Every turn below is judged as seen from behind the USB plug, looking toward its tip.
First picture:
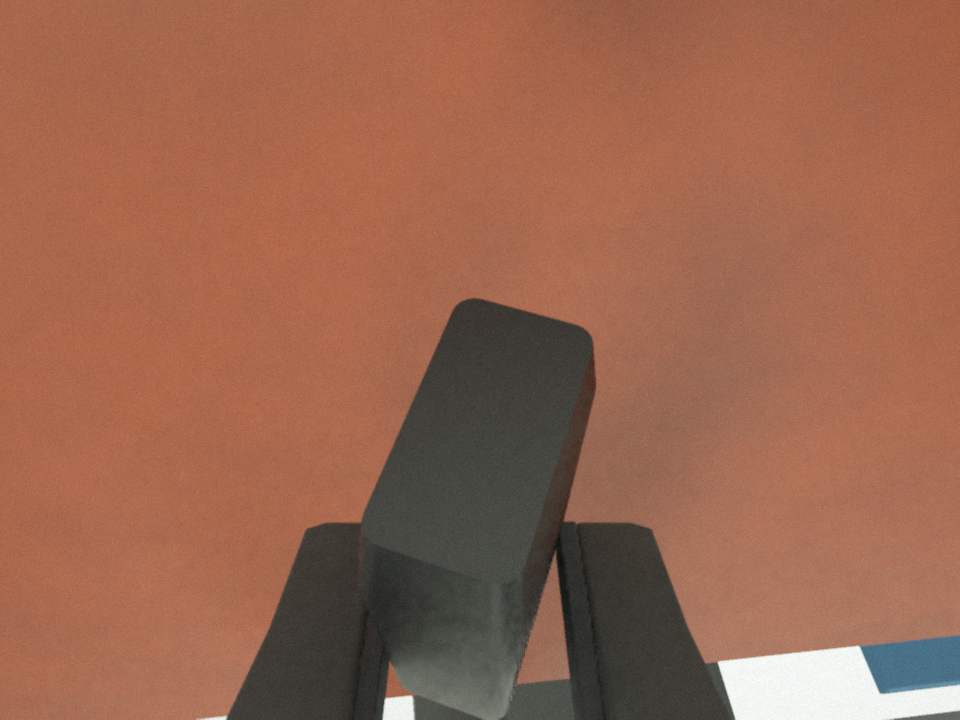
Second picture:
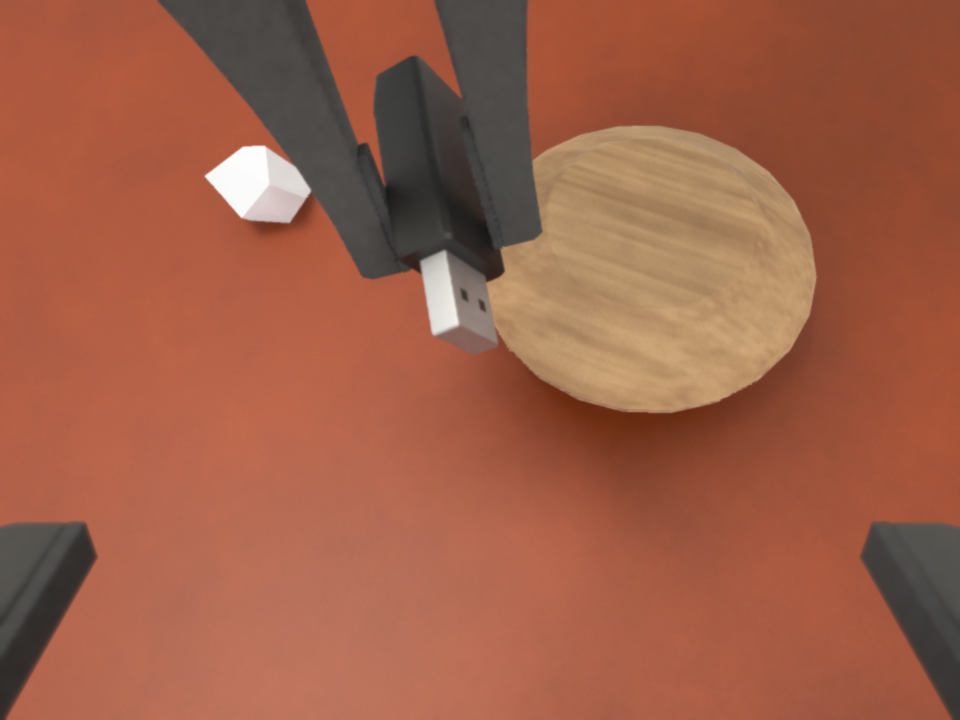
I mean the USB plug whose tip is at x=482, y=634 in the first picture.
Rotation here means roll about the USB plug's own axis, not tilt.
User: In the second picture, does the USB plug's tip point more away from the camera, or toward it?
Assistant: Toward
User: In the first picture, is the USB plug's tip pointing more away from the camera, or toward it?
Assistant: Away
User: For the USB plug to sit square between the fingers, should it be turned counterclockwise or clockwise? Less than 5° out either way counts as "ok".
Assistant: Counterclockwise
